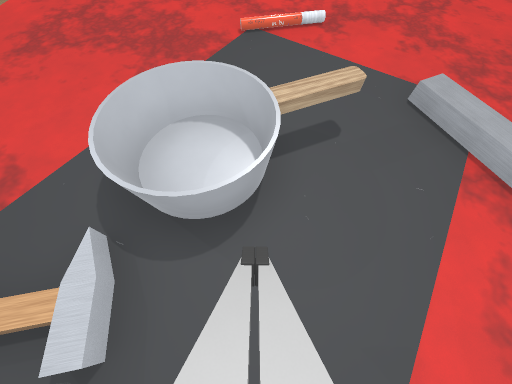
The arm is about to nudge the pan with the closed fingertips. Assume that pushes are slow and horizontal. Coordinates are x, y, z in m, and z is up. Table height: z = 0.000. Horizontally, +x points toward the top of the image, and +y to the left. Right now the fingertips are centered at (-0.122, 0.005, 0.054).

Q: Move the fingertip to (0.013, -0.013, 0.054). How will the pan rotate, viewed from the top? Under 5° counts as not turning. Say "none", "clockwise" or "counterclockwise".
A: counterclockwise

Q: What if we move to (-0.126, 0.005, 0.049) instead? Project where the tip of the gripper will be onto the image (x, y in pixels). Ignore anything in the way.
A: (255, 265)

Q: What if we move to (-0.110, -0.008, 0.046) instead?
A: (275, 241)
